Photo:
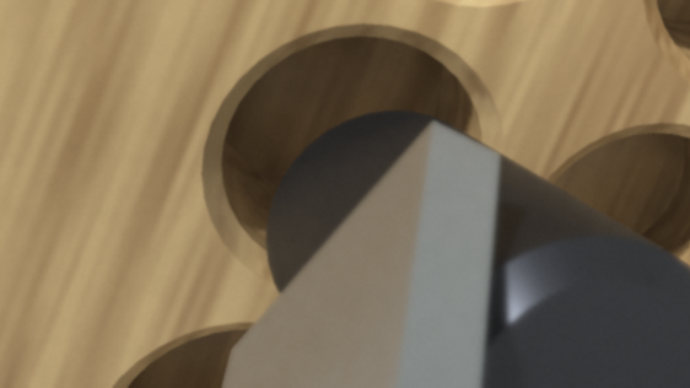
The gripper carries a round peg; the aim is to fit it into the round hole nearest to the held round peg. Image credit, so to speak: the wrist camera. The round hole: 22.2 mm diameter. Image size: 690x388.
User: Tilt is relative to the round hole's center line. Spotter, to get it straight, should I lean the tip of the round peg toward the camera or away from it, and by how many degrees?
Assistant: Toward the camera, 10°
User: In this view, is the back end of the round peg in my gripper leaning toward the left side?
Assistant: No
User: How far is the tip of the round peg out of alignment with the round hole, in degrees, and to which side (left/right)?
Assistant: 9 degrees, left
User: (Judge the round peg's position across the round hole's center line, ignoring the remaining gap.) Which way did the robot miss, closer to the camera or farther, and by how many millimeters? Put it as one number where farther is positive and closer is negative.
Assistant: +3.3 mm
